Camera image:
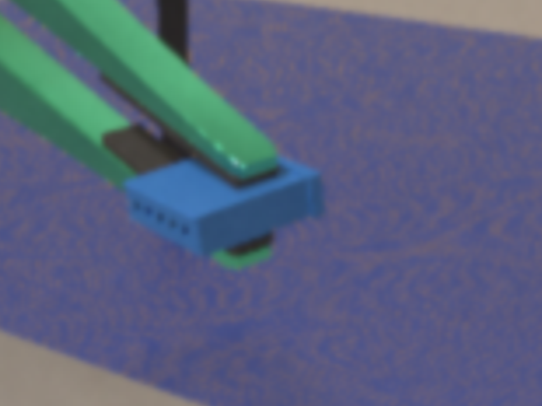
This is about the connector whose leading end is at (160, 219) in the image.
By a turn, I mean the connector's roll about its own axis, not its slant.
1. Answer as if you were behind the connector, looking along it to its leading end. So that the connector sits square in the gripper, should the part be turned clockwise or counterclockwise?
Counterclockwise

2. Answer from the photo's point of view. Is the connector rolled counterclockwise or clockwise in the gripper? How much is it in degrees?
Counterclockwise, 13 degrees

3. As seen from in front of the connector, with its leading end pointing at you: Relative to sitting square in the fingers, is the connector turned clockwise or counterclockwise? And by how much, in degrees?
Counterclockwise, 13 degrees

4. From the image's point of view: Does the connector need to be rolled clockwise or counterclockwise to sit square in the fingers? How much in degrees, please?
Clockwise, 13 degrees
